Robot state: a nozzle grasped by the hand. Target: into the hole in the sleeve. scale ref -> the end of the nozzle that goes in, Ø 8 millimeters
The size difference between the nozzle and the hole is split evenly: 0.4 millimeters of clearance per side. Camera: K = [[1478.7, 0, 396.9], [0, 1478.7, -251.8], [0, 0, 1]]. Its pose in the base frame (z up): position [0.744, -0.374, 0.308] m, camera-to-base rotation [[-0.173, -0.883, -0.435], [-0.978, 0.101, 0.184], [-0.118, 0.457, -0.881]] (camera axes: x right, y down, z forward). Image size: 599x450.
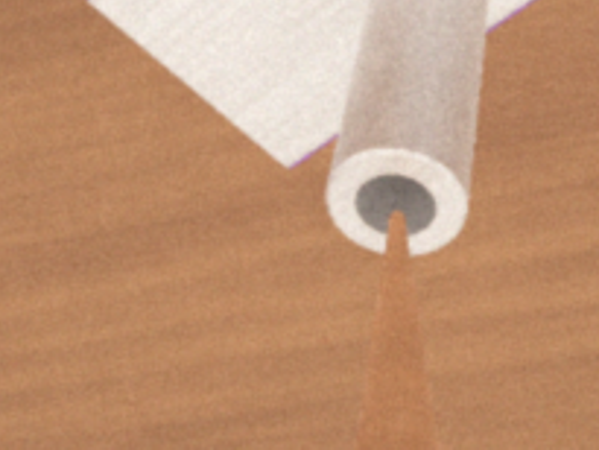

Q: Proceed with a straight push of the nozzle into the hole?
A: No. Swing the nozzle's rear end 5° to the left and 14° away from the viewer, pivoting on its tip. Then push it straight in.
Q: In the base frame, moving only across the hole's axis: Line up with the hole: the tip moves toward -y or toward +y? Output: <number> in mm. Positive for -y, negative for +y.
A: -0.4
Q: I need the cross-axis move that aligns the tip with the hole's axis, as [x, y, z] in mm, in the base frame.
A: [0.1, 0.4, 0.0]
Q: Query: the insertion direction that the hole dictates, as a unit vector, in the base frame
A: [0.00, 0.00, -1.00]
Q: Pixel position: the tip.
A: (397, 217)
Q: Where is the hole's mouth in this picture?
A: (395, 205)
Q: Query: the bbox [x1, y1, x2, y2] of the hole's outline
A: [354, 173, 437, 236]
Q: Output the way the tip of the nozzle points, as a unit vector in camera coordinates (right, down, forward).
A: [0.00, -0.24, 0.97]
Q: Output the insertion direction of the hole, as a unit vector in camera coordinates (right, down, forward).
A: [0.12, -0.46, 0.88]
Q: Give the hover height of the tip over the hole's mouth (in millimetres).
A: 1.7 mm
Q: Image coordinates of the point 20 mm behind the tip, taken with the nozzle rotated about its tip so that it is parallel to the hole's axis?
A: (371, 377)
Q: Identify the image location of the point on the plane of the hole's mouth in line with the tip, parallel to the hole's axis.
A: (399, 206)
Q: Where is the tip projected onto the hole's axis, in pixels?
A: (393, 217)
